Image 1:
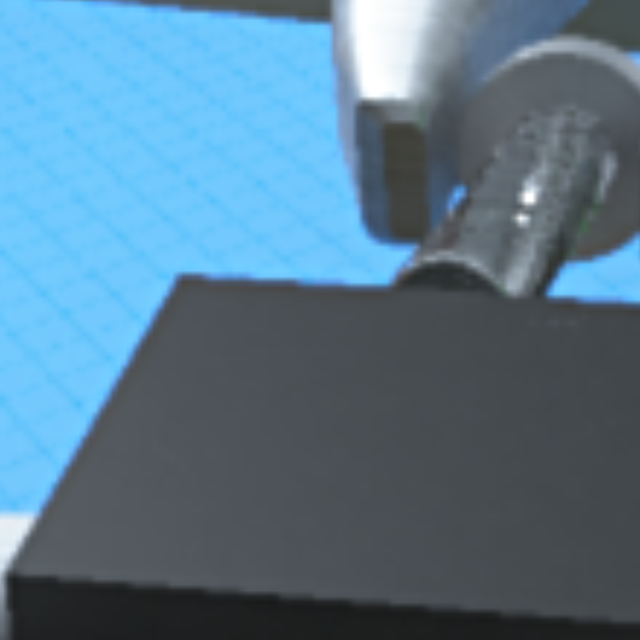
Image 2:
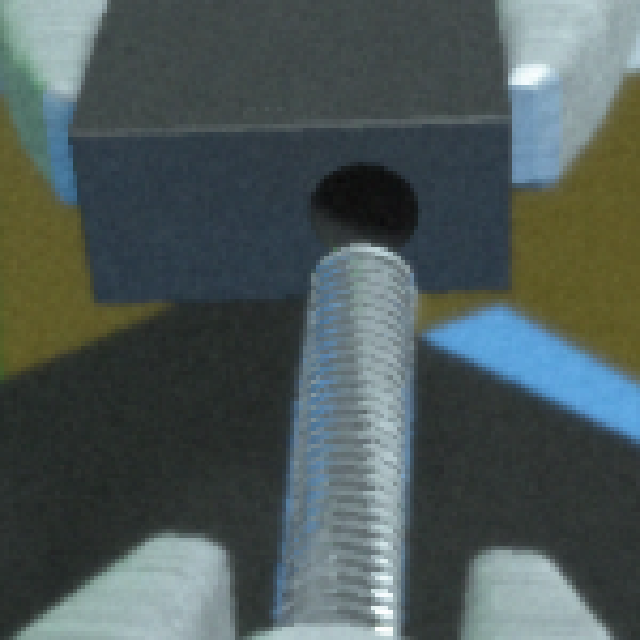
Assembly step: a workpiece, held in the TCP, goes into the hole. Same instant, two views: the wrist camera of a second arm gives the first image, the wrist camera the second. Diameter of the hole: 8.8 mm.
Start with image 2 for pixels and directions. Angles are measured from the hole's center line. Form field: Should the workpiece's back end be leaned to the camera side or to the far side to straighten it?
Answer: The back end should be leaned 10° to the camera side.

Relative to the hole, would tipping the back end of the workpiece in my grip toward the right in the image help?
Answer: Yes
